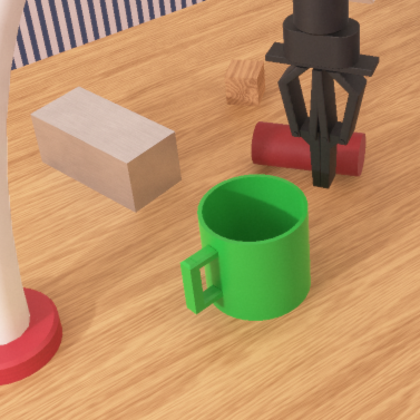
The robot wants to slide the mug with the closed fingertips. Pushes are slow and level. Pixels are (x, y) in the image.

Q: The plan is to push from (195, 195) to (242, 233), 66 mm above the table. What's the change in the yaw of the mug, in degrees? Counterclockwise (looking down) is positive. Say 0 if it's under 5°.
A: 20
